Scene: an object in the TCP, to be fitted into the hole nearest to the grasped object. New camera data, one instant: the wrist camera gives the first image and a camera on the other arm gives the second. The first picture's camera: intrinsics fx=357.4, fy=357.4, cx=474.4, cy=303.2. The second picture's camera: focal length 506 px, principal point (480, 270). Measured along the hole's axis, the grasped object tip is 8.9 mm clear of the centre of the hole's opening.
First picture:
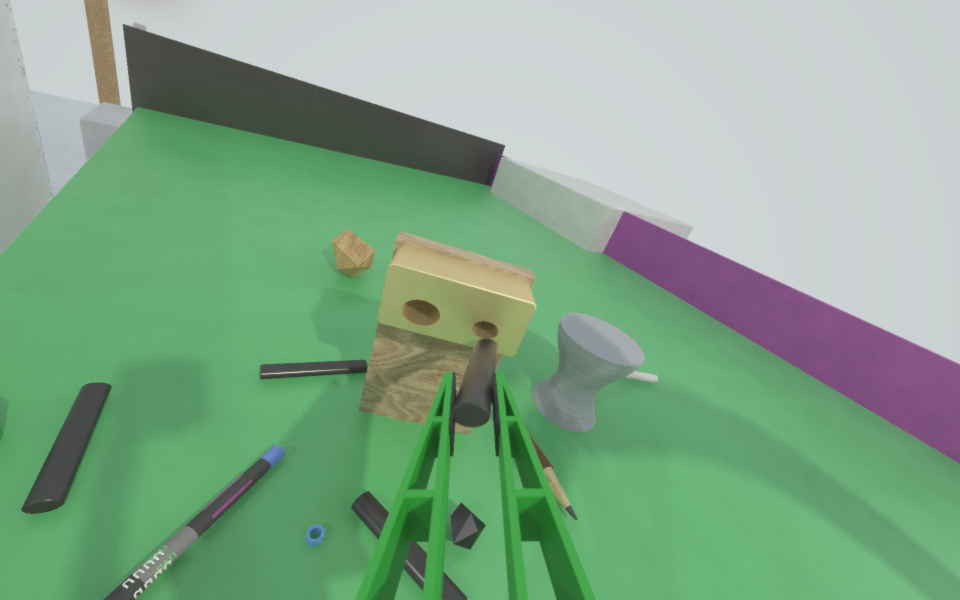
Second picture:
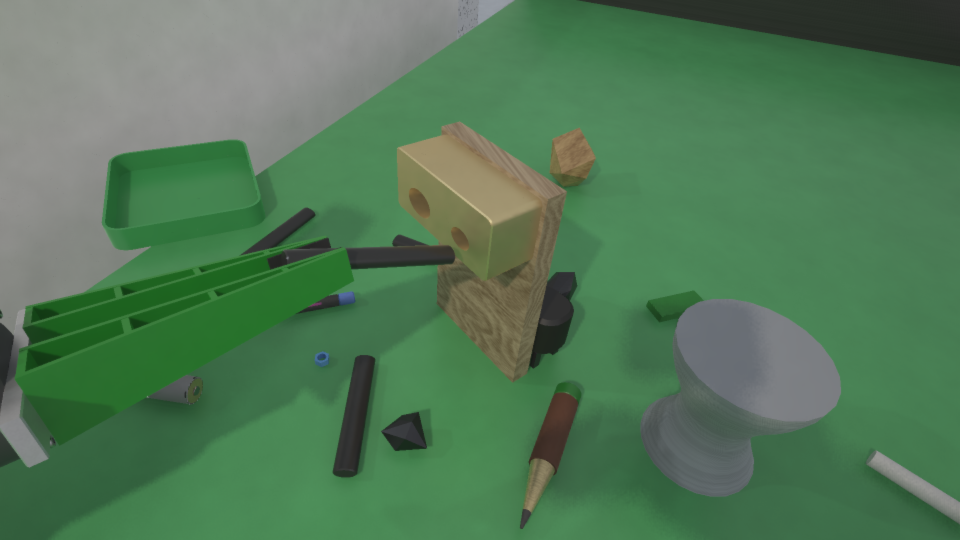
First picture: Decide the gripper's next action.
Swing the object's tail end 5.1° right and 17.4° away from the camera, pivoting on its leading end. Twist it 17.7° clockwise, as seen from its tail end. Move the object 6.6 mm toward the camera. Then slide it straight in.
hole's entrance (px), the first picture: (485, 330)
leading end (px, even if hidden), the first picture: (486, 346)
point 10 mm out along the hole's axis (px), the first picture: (485, 338)
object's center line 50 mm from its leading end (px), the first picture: (479, 376)
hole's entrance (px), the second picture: (459, 238)
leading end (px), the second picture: (449, 254)
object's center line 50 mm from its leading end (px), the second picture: (364, 257)
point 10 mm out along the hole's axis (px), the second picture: (445, 244)
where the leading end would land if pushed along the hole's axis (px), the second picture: (462, 249)
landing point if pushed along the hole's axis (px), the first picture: (486, 338)

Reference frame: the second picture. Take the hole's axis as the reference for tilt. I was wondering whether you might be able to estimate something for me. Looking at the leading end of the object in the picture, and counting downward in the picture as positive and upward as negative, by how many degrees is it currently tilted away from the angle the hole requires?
+17.9°
